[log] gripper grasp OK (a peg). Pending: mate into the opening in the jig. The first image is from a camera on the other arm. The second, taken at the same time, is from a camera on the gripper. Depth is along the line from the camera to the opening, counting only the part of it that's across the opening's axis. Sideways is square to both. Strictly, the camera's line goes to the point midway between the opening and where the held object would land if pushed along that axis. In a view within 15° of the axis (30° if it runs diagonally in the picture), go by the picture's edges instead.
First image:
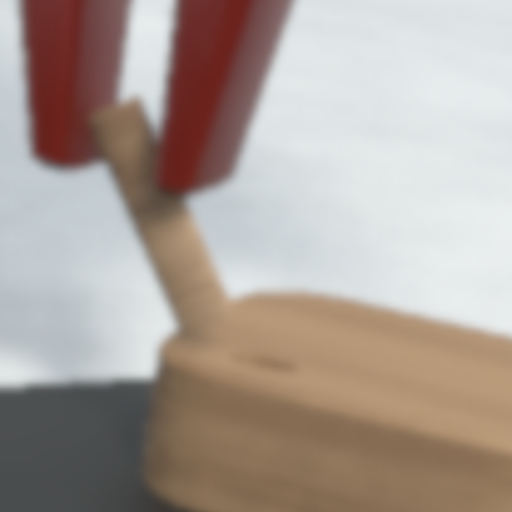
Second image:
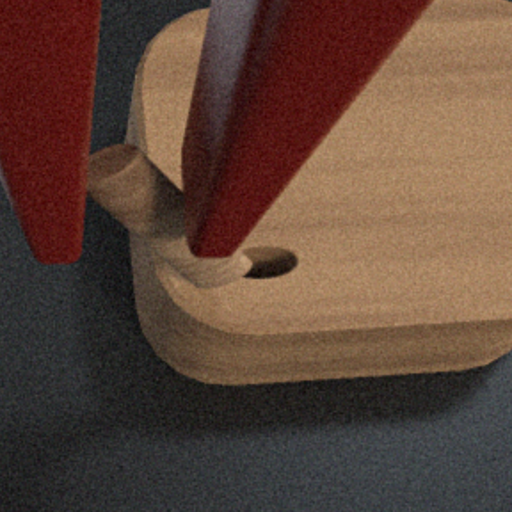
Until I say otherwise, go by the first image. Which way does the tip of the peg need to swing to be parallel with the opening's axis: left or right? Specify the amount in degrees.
left, 32 degrees
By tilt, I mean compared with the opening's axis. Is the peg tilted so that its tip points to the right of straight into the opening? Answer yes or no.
yes
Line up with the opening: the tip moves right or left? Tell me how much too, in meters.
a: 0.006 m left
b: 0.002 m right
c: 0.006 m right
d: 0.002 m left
c
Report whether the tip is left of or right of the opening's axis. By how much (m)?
left, 0.006 m
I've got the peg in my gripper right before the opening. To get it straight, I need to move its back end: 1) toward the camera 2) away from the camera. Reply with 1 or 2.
1
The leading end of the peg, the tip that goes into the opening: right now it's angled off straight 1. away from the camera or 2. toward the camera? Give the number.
2
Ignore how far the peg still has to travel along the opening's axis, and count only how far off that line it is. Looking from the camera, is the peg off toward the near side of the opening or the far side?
Near side
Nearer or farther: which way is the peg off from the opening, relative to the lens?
Nearer
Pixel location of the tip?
(209, 327)
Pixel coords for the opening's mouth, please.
(261, 361)
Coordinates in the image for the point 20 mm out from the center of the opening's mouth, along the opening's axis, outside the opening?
(287, 181)
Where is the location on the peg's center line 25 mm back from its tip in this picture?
(115, 113)
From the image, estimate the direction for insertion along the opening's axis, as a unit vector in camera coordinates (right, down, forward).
[-0.14, 0.98, 0.16]
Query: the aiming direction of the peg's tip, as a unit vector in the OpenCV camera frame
[0.41, 0.91, -0.06]
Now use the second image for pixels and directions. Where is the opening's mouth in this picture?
(262, 261)
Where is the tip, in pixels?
(221, 273)
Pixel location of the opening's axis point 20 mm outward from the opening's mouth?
(309, 156)
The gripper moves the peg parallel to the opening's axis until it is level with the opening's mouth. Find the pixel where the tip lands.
(216, 286)
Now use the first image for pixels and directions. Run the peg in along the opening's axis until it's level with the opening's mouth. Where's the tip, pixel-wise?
(205, 355)
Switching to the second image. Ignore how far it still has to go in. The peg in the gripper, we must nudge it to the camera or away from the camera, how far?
Away from the camera, 5 mm.
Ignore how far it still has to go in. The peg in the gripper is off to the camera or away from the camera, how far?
To the camera, 5 mm.
